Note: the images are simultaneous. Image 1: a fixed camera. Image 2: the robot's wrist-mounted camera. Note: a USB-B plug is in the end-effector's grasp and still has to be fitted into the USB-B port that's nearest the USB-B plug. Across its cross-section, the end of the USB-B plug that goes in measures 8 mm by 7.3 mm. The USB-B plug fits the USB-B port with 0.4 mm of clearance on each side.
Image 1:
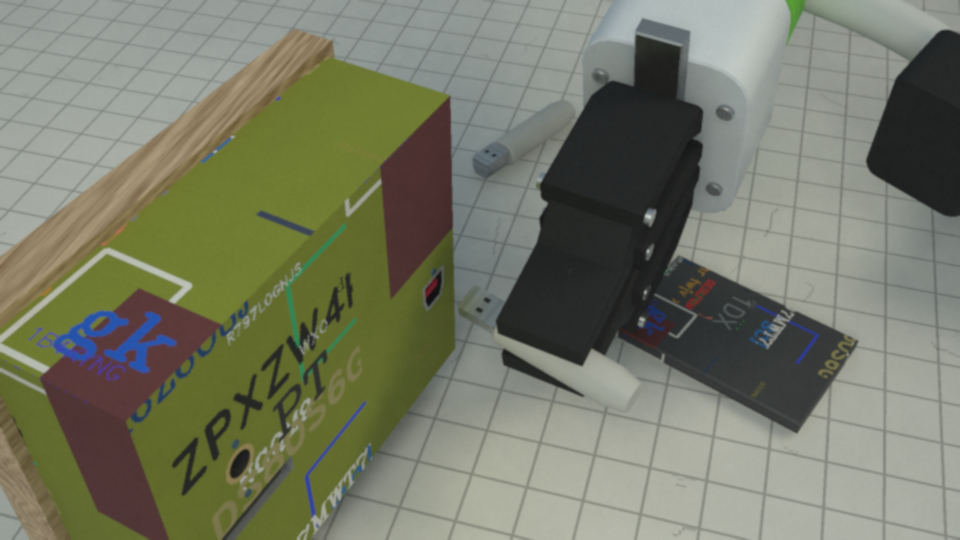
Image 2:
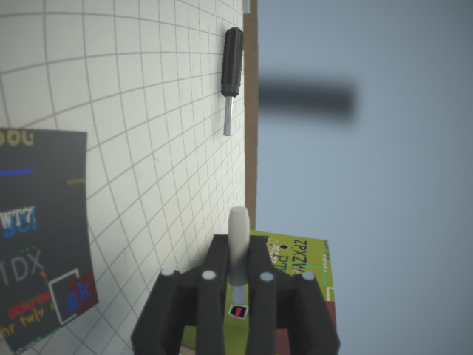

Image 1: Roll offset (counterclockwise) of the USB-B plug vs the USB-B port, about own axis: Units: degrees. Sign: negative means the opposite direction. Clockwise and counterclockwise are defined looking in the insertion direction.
14

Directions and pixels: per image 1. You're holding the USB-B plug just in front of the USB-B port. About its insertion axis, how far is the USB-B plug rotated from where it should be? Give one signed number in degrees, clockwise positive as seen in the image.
-14°

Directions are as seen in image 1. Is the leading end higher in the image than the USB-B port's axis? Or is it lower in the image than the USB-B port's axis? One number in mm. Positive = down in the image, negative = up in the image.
-0.2

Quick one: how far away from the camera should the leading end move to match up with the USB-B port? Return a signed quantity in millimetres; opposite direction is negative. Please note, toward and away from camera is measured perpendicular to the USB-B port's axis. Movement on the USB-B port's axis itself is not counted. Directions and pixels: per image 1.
-0.9

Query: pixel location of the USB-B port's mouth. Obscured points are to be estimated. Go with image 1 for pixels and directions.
(433, 289)

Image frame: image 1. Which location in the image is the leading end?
(466, 302)

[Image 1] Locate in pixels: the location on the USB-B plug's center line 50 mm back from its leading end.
(629, 395)

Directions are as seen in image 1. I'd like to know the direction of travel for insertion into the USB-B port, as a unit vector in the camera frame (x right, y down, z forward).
[-0.88, -0.33, 0.34]

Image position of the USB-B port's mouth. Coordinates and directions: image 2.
(238, 311)

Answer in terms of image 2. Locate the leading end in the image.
(237, 299)

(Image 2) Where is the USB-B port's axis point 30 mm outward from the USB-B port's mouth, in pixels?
(241, 270)

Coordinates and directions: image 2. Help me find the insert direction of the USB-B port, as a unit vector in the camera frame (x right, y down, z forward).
[-0.04, 0.96, 0.26]

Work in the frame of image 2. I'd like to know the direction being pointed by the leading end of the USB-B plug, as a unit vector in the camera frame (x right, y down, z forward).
[-0.01, 0.99, 0.13]

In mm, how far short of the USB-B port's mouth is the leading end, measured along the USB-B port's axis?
9.8 mm

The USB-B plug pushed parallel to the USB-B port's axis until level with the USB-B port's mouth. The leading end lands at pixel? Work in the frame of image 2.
(237, 311)

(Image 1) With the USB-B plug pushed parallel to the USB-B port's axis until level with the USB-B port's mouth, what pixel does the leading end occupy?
(435, 289)
